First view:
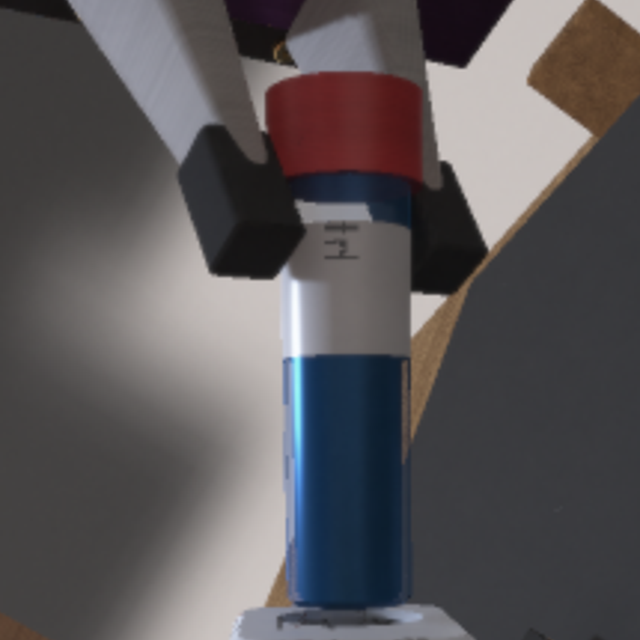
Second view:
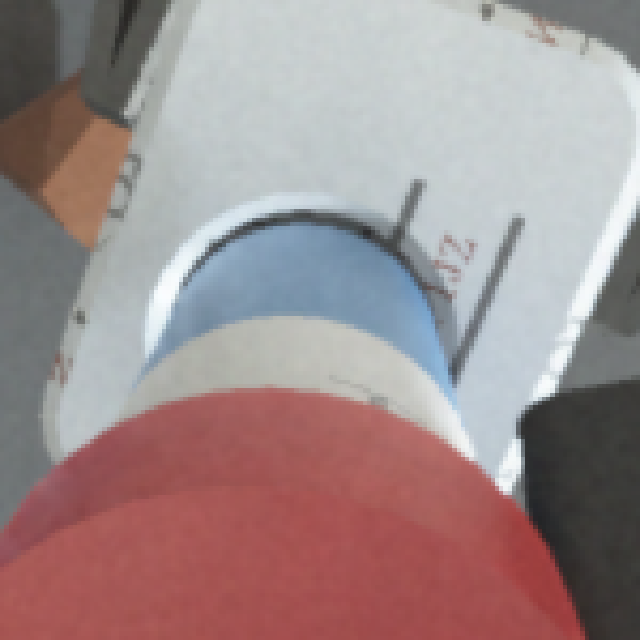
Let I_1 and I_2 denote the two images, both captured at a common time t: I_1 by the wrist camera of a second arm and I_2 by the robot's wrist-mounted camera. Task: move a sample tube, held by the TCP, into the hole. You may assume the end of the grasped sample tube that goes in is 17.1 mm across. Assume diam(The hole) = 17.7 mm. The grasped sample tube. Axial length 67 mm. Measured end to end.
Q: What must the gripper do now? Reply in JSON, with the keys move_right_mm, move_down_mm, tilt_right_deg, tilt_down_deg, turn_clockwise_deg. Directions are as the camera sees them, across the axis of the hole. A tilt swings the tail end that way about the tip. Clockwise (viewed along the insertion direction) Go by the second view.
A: {"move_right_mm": 0.0, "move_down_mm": -0.1, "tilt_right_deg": 0, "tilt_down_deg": 0, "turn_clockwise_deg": 0}
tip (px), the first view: [349, 603]
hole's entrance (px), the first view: [350, 616]
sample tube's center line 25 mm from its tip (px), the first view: [347, 418]
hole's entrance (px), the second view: [300, 350]
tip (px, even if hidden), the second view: [300, 358]
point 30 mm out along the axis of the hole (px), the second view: [287, 472]
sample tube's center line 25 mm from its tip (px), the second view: [290, 459]
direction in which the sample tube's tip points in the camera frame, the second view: [0.12, -0.27, 0.96]
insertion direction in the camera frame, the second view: [0.12, -0.27, 0.96]
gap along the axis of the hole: 1.8 mm
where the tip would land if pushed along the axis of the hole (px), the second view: [300, 352]
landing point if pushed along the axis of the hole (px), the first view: [349, 616]
